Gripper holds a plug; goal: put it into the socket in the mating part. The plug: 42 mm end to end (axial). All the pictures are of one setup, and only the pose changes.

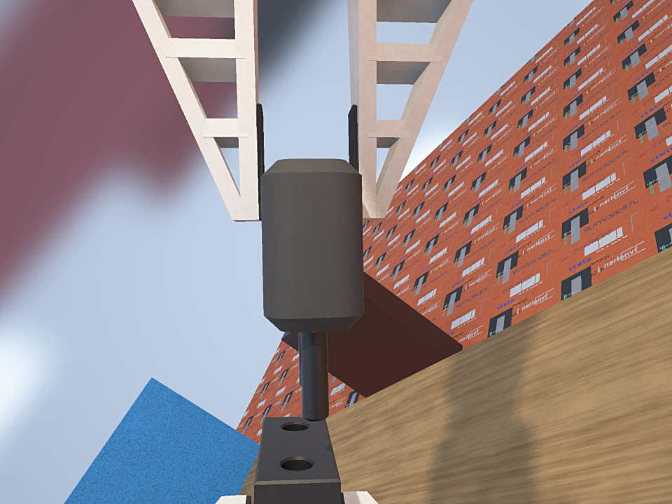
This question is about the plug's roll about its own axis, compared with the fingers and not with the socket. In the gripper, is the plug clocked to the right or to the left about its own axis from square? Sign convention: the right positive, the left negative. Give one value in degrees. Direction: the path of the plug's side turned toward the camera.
0.0

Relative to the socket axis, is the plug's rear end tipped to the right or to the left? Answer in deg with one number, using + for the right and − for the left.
-1.8
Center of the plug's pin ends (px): [312, 400]
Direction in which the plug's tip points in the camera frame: [0.02, 1.00, 0.02]

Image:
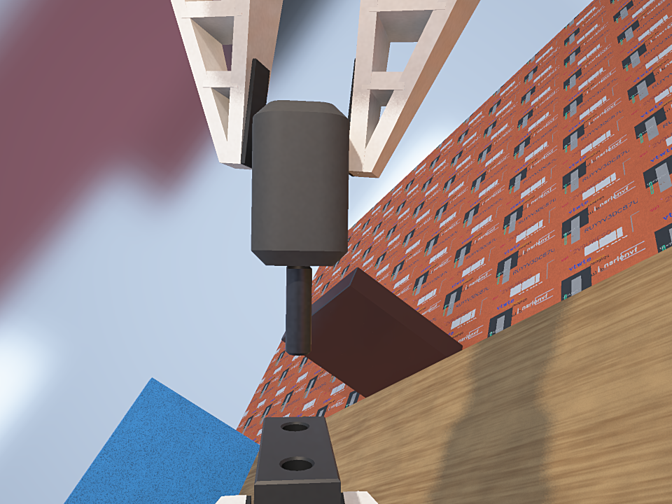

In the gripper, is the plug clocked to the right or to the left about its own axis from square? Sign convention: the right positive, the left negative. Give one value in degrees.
22.8

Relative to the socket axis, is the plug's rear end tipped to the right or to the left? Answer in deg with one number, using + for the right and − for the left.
0.0
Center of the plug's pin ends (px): [297, 344]
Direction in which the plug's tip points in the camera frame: [-0.01, 1.00, 0.00]

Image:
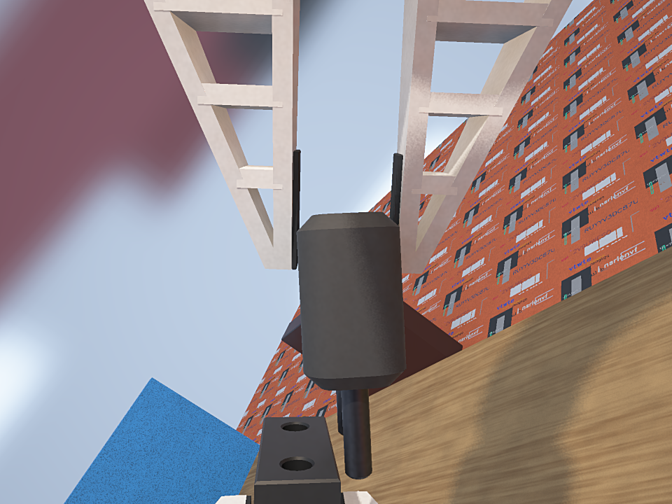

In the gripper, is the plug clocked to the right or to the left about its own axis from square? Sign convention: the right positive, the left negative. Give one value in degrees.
2.2

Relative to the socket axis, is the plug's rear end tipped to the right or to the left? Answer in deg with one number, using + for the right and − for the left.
-3.5
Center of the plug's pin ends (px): [353, 451]
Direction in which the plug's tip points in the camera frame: [0.05, 1.00, 0.01]

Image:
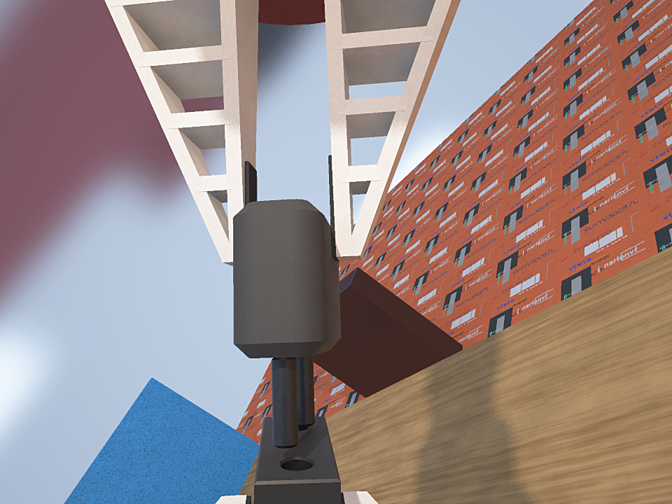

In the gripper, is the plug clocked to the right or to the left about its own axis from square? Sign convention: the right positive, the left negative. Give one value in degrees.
0.0

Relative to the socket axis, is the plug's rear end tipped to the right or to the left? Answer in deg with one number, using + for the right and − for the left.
-2.1
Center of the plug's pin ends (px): [296, 434]
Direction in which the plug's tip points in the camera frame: [0.04, 0.99, -0.14]

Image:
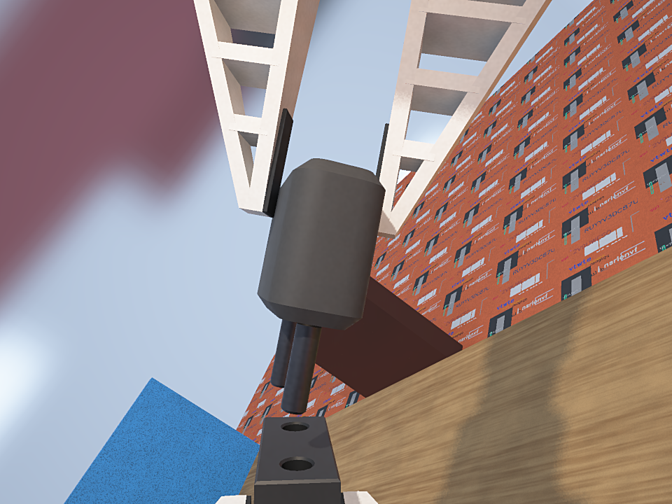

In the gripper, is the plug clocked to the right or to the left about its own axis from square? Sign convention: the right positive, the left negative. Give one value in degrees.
19.1

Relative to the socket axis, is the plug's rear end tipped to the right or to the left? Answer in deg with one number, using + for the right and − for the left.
10.3
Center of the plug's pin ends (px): [285, 397]
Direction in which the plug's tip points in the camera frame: [-0.19, 0.98, -0.07]

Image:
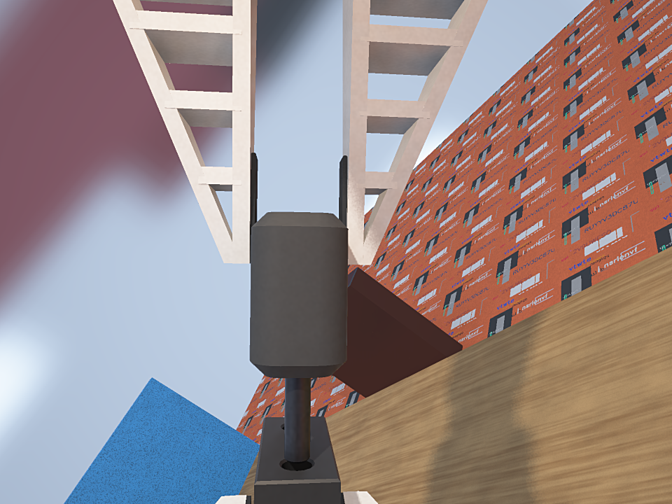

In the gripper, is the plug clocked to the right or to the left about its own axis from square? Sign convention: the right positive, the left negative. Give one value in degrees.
0.0

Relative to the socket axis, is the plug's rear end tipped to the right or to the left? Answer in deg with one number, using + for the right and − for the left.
0.0
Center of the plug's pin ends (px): [296, 439]
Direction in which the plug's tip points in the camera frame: [-0.01, 1.00, 0.00]

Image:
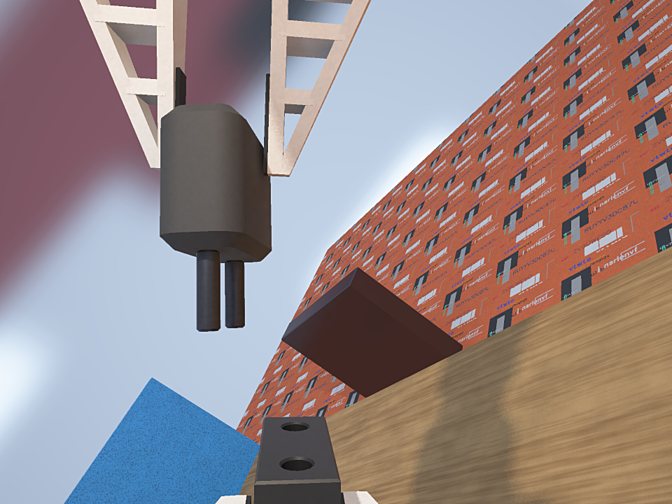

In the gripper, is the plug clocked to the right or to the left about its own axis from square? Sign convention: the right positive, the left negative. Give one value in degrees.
-9.3

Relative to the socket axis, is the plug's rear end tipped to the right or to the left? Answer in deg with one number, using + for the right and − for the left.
-1.5
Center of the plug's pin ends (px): [223, 329]
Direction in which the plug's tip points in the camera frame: [0.03, 0.99, -0.11]

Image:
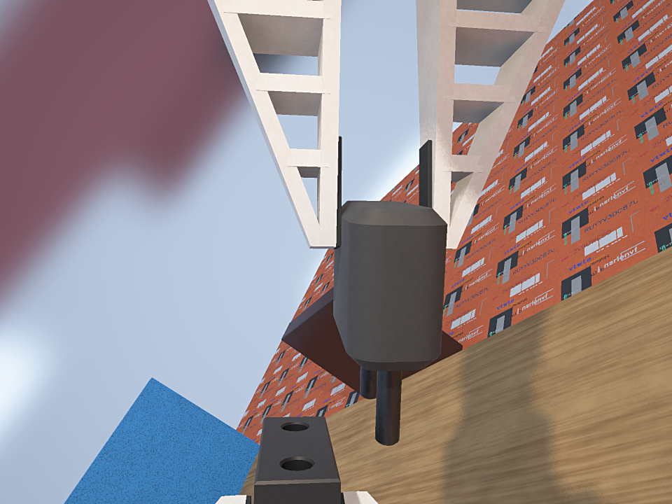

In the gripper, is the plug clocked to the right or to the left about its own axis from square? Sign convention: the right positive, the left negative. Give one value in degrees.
0.1
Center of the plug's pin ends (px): [377, 416]
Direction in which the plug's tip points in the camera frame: [-0.02, 0.99, 0.15]
